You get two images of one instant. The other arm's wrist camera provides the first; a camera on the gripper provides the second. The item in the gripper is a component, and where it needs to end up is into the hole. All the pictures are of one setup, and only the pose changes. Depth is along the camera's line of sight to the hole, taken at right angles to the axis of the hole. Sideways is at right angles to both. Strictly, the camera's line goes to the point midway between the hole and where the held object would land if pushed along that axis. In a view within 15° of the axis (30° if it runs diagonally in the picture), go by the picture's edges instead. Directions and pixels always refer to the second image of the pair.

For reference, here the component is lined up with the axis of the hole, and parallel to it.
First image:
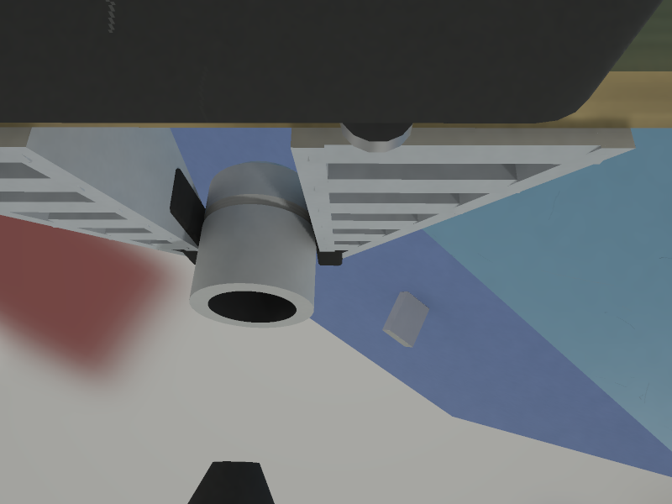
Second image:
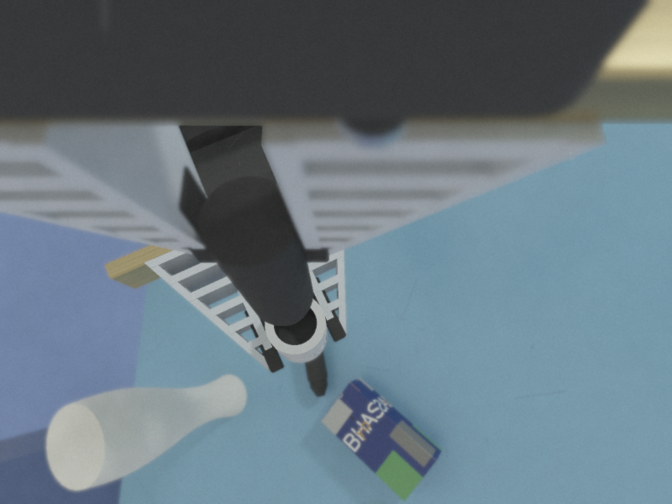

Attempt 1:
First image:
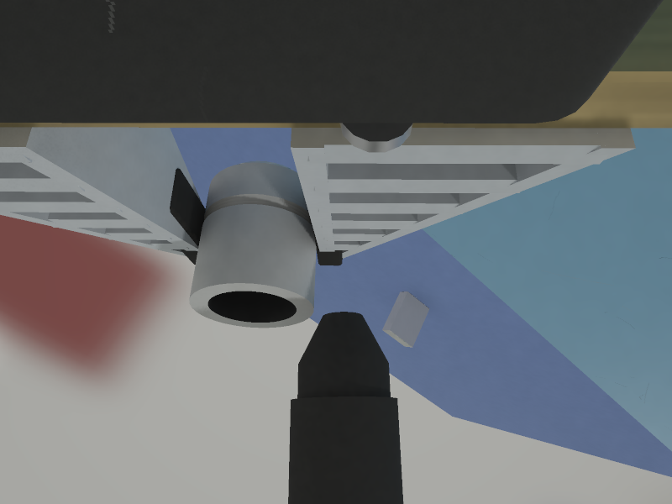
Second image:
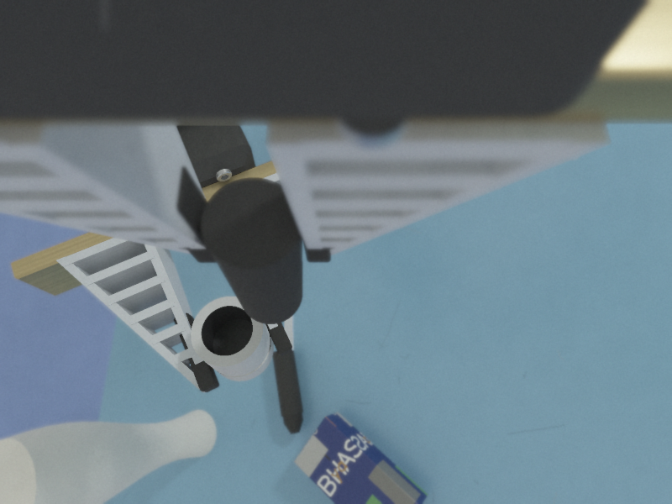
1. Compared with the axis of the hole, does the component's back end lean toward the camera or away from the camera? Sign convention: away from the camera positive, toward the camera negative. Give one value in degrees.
-7
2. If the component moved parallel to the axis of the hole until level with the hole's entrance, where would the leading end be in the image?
[275, 306]
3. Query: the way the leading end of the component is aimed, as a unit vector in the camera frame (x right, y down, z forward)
[-0.07, 0.34, 0.94]
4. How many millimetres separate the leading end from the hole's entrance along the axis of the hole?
1.5 mm

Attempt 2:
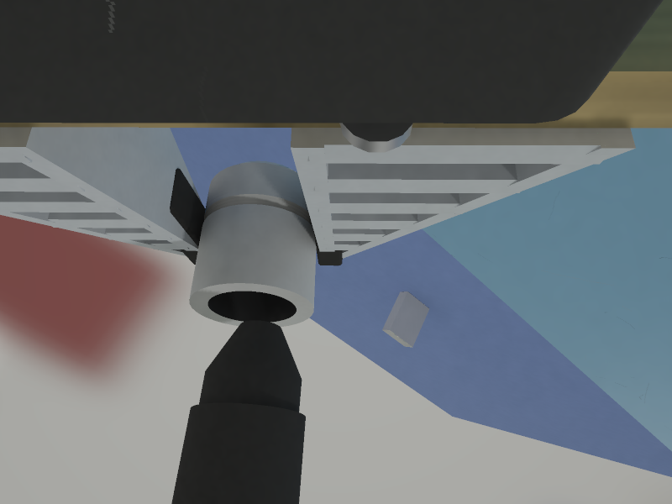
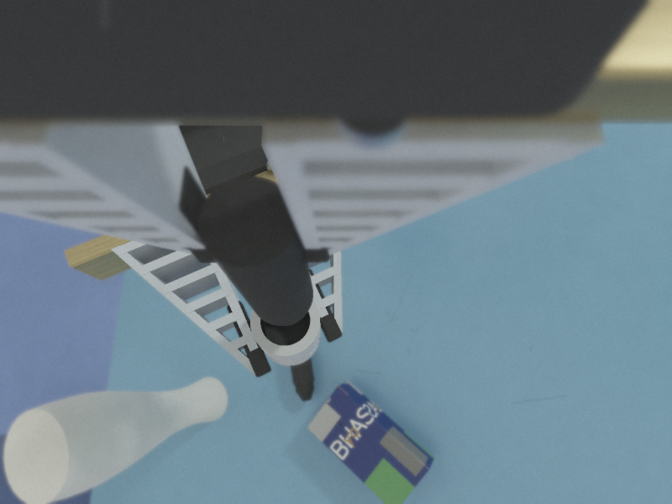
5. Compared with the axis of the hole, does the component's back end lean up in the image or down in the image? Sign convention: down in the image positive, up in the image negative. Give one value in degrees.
0
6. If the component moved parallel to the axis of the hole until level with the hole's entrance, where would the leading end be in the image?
[288, 310]
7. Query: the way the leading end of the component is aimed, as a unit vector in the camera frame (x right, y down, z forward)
[0.01, 0.35, 0.94]
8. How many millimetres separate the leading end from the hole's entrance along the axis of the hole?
4.1 mm

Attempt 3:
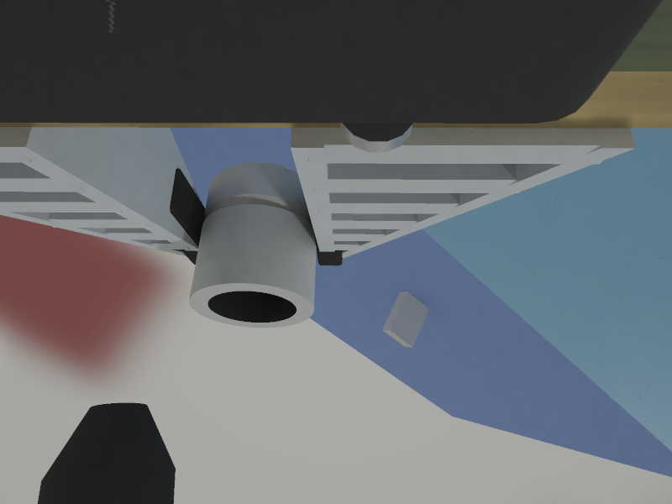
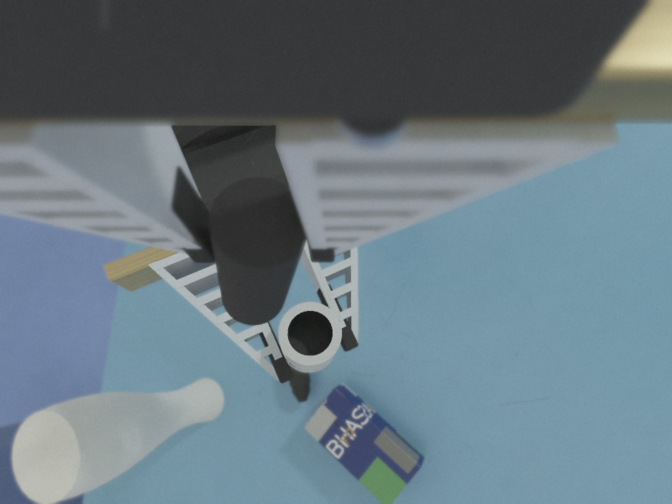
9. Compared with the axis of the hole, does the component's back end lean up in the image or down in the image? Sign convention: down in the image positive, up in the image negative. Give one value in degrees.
0
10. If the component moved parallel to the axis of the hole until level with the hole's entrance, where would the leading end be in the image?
[258, 319]
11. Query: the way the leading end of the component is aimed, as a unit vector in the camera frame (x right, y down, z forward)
[-0.19, 0.35, 0.92]
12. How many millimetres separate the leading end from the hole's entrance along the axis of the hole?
17.3 mm

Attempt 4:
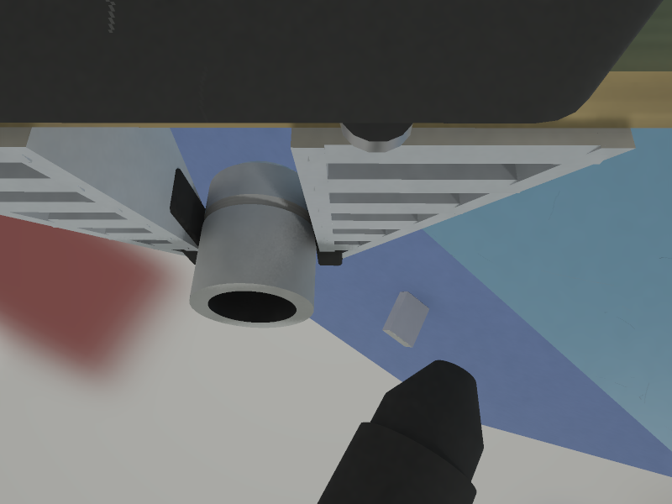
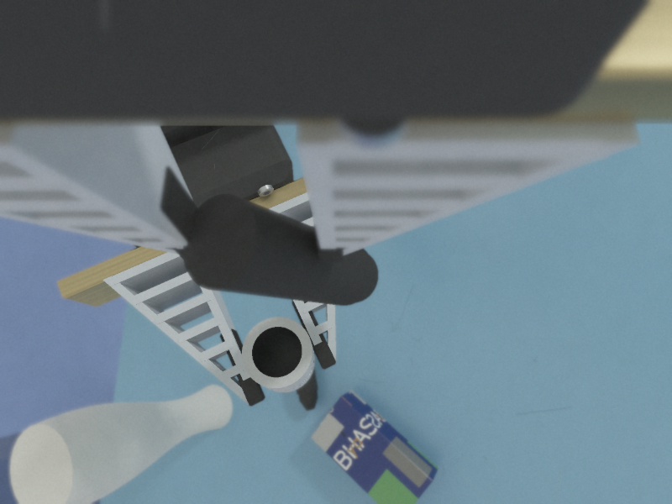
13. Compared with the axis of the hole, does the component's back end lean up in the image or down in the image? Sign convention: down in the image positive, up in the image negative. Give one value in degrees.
9
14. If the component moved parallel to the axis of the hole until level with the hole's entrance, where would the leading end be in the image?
[363, 290]
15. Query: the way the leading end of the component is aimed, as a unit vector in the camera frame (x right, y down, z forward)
[0.48, 0.16, 0.86]
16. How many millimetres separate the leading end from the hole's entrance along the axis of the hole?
11.5 mm

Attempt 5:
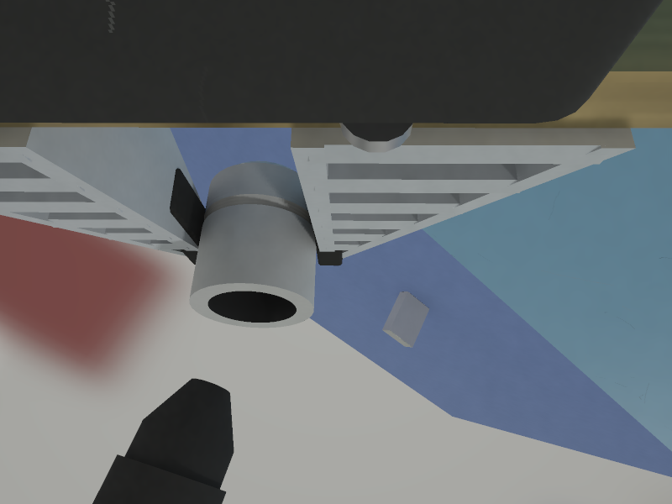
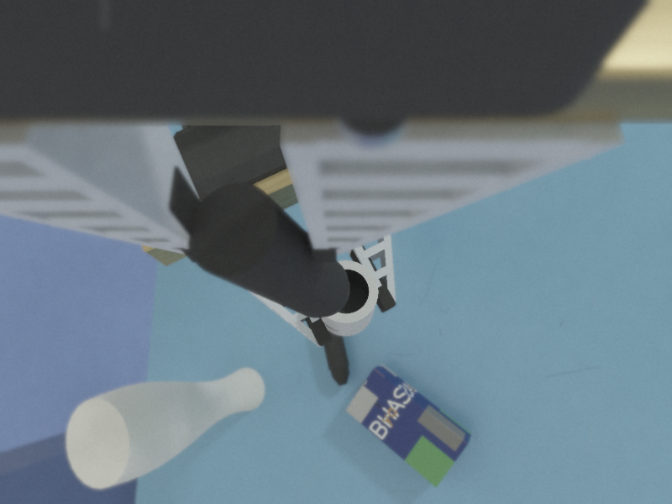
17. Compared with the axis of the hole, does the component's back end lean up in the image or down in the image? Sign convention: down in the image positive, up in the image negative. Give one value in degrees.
4
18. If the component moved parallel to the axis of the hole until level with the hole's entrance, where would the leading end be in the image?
[333, 306]
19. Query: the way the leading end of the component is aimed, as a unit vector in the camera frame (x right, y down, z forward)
[0.27, 0.28, 0.92]
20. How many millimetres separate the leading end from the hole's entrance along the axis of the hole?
12.1 mm
